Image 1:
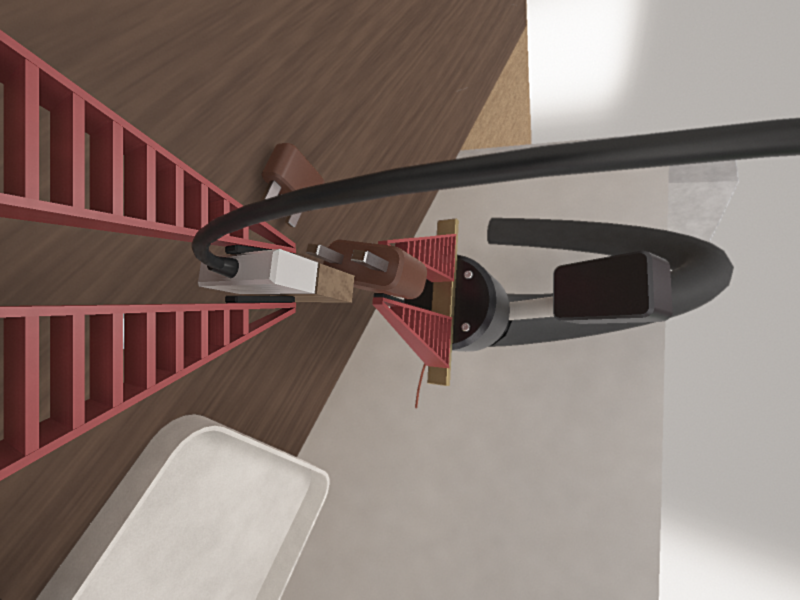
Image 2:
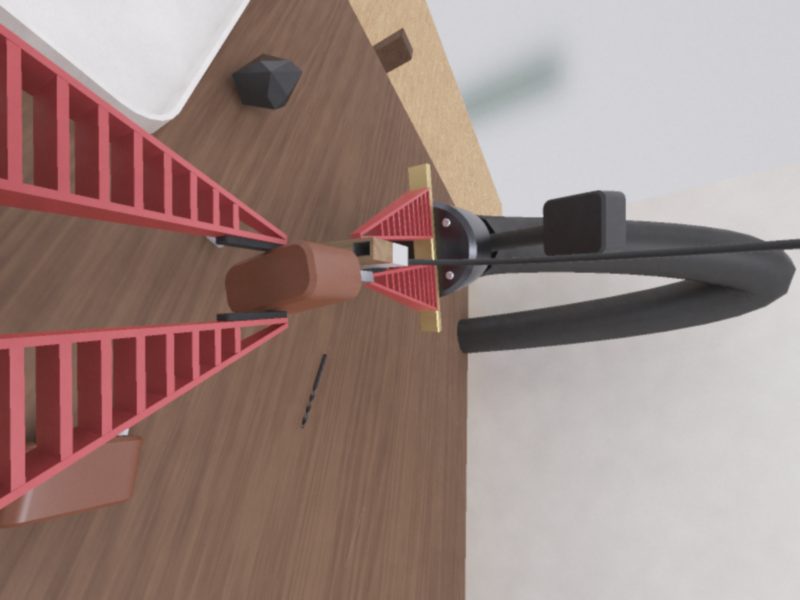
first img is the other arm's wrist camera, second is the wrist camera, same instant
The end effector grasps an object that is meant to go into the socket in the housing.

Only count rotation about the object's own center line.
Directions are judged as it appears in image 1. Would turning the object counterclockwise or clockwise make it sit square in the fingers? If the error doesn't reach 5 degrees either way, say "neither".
counterclockwise
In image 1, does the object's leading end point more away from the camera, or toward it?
toward
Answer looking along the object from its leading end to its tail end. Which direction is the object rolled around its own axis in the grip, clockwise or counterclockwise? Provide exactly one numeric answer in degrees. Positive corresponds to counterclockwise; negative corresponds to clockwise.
-10
